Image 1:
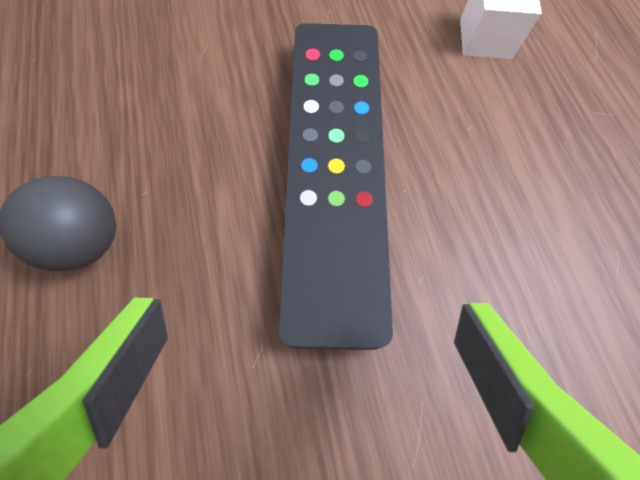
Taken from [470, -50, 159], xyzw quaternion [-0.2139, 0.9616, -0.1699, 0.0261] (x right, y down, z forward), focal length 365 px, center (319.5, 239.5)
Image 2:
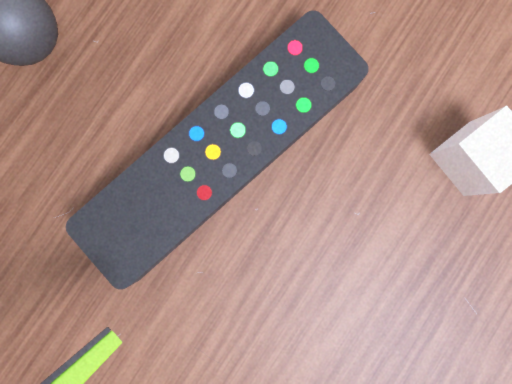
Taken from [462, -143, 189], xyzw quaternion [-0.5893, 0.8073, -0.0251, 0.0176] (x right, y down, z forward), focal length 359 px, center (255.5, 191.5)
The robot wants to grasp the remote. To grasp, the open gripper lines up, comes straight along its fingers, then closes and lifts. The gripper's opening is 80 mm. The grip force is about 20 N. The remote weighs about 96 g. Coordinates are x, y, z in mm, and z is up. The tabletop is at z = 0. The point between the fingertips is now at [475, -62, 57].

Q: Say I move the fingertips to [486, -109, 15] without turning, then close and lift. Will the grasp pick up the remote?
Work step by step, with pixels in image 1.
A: Open fingertips: [241, 218] and [429, 222]
Their height above the table: 15 mm
Way in: clear.
The fingers overlap it by 9 mm from their tips.
Width at the pads: 42 mm
Once gripped, the pads press on it head-on.
Weight: about 96 g
Center of mass: [335, 168]
The pads can hold that.
Answer: Yes

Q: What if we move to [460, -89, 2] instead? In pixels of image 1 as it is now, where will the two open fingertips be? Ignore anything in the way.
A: [278, 293] and [462, 296]

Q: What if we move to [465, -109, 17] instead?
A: [286, 236] and [479, 240]

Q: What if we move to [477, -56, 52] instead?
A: [156, 336] and [440, 340]

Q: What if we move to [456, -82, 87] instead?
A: [243, 250] and [624, 257]
